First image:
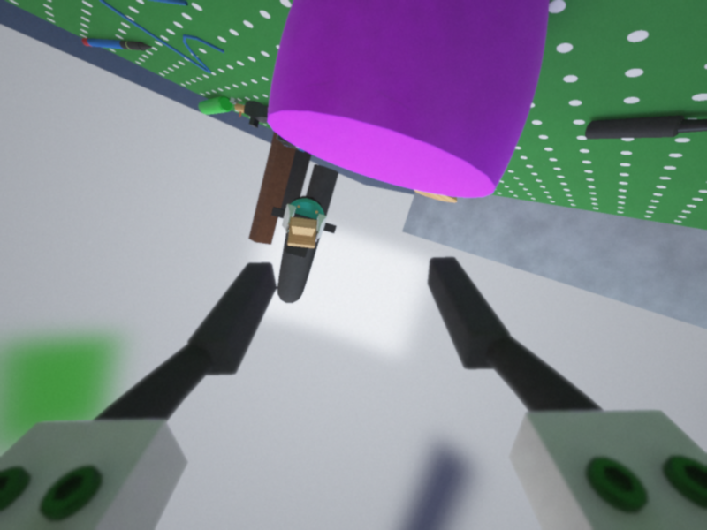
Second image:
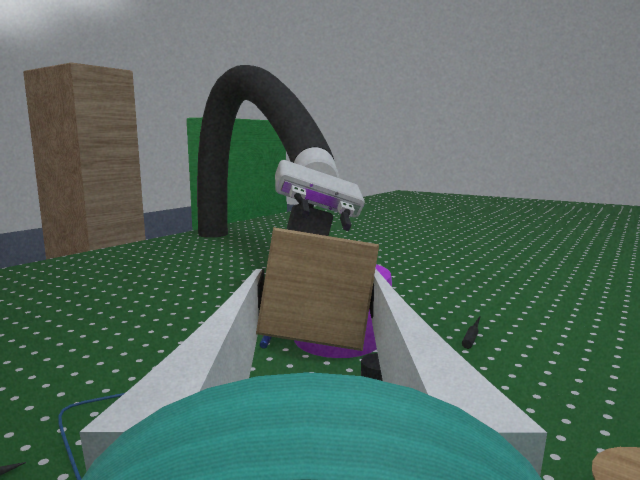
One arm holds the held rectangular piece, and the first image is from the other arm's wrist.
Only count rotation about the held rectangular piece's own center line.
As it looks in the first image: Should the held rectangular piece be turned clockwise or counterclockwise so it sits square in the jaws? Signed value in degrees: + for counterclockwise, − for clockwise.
-9.4
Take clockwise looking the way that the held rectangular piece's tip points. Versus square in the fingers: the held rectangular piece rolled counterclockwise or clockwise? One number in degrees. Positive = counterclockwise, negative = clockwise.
-9.4
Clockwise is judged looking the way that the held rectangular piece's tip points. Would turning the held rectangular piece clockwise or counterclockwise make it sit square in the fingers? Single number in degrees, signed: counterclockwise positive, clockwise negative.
9.4
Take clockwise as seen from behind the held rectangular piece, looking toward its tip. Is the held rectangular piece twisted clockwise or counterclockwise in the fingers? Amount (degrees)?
Clockwise, 9.4°
